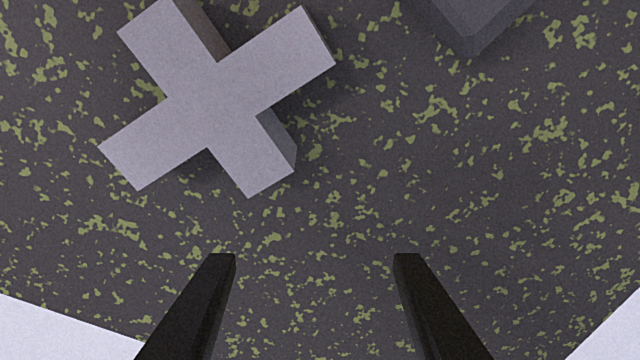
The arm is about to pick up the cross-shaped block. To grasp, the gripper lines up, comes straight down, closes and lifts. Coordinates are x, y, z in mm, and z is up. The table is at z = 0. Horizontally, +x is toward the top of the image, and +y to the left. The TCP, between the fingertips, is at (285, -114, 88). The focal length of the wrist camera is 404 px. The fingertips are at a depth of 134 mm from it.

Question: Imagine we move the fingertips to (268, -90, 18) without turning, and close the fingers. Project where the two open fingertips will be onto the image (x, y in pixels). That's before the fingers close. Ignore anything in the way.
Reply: (216, 209) and (318, 209)

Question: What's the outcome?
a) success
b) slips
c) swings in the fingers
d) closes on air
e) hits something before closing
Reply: d

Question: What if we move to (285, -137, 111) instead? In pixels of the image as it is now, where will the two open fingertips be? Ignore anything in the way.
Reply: (304, 310) and (489, 310)

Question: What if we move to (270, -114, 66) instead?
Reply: (249, 261) and (380, 261)

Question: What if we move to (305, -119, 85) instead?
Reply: (248, 205) and (411, 205)
